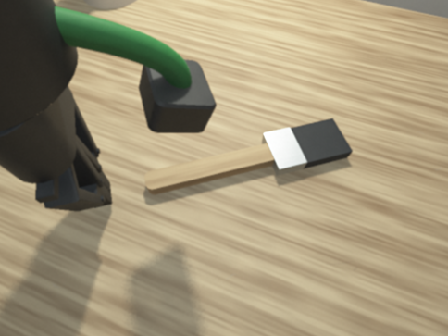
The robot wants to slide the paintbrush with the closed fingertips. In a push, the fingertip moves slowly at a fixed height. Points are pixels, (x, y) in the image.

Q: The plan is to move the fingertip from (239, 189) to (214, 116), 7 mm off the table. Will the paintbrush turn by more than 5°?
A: Yes
